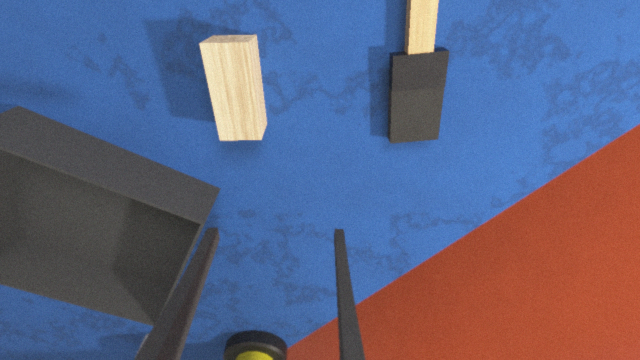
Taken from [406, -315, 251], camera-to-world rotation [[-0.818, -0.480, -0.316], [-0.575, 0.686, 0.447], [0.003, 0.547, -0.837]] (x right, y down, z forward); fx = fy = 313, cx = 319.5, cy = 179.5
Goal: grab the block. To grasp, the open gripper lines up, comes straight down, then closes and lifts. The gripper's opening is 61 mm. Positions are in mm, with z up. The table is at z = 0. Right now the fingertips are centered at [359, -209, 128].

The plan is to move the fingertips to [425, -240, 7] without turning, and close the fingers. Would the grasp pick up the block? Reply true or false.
true

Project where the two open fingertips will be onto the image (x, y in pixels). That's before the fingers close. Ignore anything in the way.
[197, 55] and [280, 57]

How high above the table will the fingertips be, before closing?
7 mm
